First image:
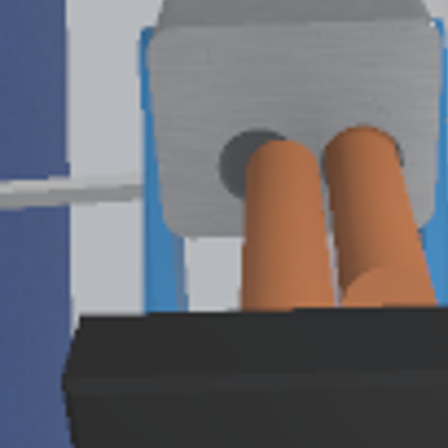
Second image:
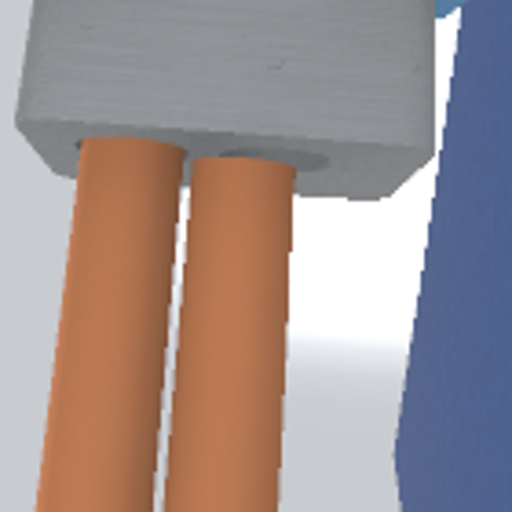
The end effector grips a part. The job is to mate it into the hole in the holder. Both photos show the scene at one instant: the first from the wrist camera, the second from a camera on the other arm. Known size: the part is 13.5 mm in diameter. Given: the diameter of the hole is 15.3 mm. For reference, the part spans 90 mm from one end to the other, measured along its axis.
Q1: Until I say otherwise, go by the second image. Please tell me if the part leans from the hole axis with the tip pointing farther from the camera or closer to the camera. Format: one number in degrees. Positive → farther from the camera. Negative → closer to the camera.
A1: -3
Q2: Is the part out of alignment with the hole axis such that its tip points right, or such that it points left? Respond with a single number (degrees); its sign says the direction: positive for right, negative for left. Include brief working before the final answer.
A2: Tip at (244, 165)
30 mm back along its center line: (227, 415)
If it were straight, that would be at (227, 416)
The difference has a component of 0.9 px left
At about 8.35 px/mm, that's 0.9 / 8.35 = 0.1 mm
Its tail end leans asin(0.1 / 30) = 0° that way
So: 0
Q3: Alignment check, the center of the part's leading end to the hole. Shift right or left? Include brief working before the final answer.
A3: Tip at (244, 165), hole at (276, 160)
Gap along the axis ≈ 1.2 mm
Pushed straight in, it lands at (244, 156)
Its miss has a component of 32.4 px left
Scale that way ≈ 7.62 px/mm
Offset = 32.4 / 7.62 = 4.3 mm
So: Right
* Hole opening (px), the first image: (259, 167)
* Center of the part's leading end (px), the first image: (282, 174)
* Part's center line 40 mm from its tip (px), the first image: (286, 275)
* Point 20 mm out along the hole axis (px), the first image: (258, 217)
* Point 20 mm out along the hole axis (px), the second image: (268, 320)
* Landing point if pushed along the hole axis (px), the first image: (282, 171)
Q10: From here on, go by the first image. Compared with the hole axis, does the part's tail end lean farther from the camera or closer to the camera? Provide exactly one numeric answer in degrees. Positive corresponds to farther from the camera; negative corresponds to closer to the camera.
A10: -3
